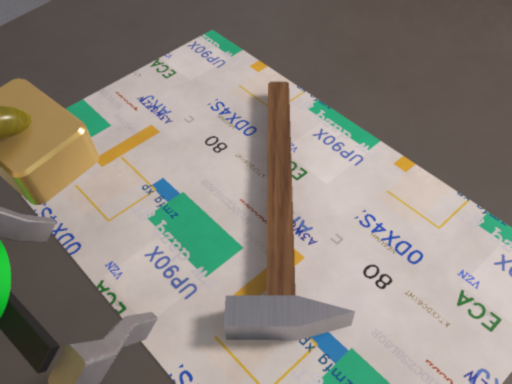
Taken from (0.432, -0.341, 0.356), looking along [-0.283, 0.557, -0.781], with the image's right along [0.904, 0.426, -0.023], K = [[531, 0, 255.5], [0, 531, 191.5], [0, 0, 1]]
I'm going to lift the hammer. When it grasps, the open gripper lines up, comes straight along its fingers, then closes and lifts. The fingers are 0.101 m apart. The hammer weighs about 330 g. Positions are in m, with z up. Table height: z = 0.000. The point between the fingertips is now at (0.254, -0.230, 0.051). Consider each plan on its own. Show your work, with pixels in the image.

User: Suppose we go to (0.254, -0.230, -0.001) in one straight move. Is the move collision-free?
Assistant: Path of the gripper's tip: (94, 274) to (113, 309)
Height above the table: 0.051 m to -0.001 m
After 0.046 m, a finger hits the table at (64, 274).
Answer: No

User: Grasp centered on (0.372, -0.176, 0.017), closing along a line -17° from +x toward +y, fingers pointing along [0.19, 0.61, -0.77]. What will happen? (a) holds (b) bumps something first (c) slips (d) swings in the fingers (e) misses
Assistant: Open fingertips: (238, 257) and (348, 344)
Their height above the table: 0.017 m
Way in: clear.
The fingers overlap it by 0.015 m from their tips.
They meet a corner or a slope.
That's too steep for friction to hold.
Answer: c

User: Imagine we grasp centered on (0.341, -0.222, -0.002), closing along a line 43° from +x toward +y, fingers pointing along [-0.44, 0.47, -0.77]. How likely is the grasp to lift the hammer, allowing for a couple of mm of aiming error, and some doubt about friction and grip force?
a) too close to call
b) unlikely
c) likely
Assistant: Open fingertips: (151, 370) and (291, 327)
Their height above the table: -0.002 m
Way in: a finger hits the hammer at (307, 323).
Answer: b
